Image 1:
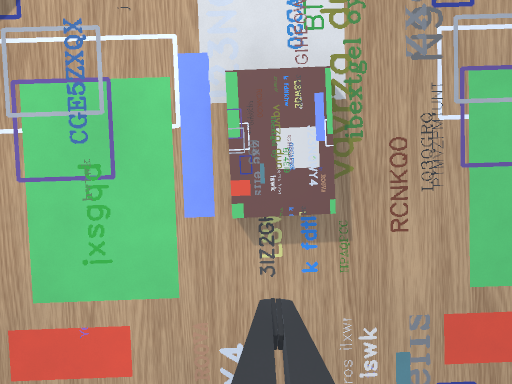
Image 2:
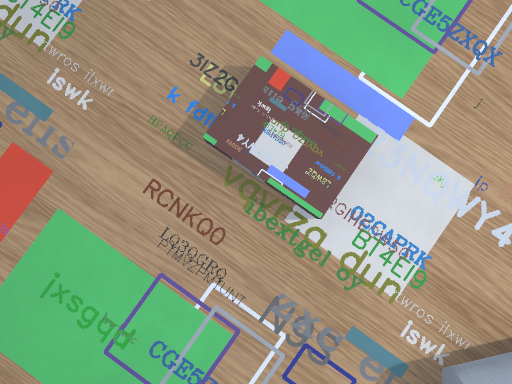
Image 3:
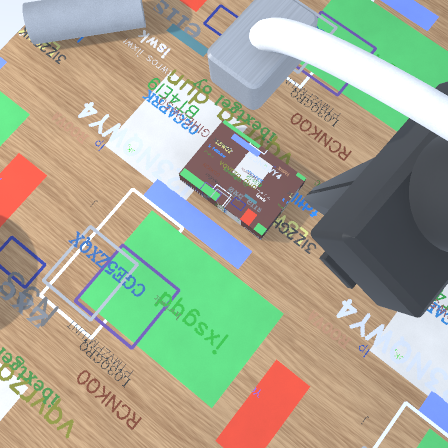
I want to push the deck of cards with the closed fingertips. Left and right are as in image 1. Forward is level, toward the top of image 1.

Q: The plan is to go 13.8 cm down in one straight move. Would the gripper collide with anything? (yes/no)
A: yes
